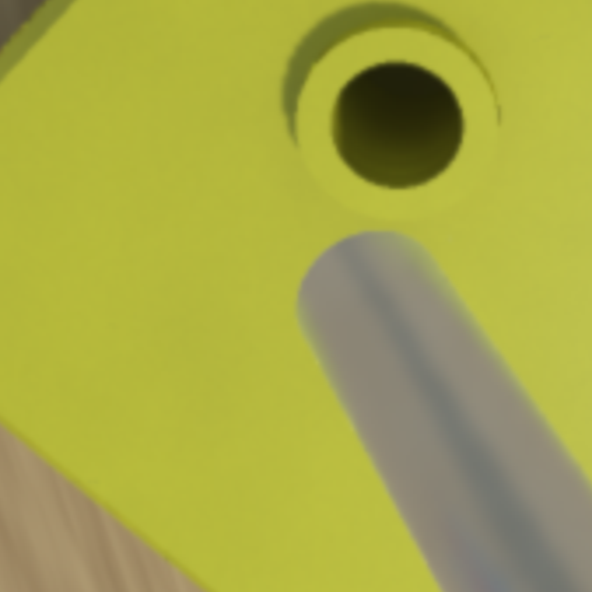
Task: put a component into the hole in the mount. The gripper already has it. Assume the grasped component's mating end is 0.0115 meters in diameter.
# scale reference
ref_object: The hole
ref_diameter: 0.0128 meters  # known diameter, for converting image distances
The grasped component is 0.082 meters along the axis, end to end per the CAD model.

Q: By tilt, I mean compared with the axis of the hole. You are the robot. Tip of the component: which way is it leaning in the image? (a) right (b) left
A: b
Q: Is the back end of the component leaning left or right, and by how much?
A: Right, 20°
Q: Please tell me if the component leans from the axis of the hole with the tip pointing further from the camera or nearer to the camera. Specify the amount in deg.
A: nearer, 2°
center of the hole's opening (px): (397, 125)
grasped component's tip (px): (370, 299)
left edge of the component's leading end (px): (296, 298)
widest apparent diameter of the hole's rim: 134 px
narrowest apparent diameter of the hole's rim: 126 px
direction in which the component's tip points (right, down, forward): [-0.33, -0.42, 0.85]
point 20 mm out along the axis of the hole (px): (385, 195)
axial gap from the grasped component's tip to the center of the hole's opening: 44 mm
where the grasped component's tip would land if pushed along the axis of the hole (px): (398, 124)
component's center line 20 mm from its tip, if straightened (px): (351, 414)
